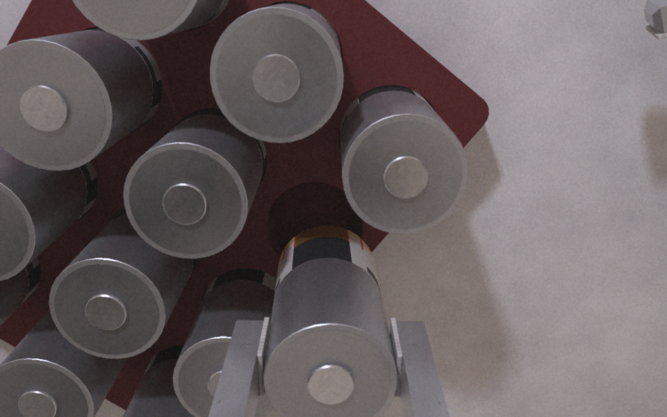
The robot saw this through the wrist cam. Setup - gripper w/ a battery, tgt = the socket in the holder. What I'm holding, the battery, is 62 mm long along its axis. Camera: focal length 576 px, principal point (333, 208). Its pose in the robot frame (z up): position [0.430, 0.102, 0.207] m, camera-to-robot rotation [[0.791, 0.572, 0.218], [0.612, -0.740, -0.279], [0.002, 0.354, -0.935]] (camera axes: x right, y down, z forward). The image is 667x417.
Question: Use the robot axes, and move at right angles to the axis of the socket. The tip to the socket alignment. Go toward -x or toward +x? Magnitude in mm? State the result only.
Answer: 10.3 mm -x

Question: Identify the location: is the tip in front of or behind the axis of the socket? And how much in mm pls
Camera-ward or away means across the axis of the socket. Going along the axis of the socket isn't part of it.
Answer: 11.1 mm behind

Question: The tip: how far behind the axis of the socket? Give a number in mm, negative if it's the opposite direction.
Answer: +11.1

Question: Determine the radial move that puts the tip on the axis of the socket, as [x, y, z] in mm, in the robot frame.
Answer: [-10.3, 6.4, 0.0]

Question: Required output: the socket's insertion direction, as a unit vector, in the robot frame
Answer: [0.00, 0.00, -1.00]

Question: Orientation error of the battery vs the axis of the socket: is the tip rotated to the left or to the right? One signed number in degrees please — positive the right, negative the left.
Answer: -1

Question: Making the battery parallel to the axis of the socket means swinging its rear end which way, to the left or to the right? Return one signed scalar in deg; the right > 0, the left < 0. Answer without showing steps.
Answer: -1

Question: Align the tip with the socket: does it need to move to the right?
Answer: No

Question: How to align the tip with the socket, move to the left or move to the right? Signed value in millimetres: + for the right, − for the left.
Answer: -4.8

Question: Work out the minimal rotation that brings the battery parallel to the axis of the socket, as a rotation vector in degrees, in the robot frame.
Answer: [1, -1, 0]

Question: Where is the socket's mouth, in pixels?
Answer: (314, 227)

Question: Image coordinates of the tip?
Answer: (326, 269)

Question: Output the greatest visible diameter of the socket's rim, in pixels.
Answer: 97

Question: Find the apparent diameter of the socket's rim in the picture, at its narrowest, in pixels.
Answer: 89

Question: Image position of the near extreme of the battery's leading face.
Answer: (328, 225)

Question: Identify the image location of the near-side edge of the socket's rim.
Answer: (316, 182)

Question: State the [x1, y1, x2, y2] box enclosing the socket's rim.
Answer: [266, 182, 362, 271]

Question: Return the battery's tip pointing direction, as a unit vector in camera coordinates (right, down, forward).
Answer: [-0.03, -0.35, 0.93]

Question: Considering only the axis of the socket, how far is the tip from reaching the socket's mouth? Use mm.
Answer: 9.8 mm

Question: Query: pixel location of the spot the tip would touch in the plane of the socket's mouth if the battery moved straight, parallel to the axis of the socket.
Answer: (326, 257)

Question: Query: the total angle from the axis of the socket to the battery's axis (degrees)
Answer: 1
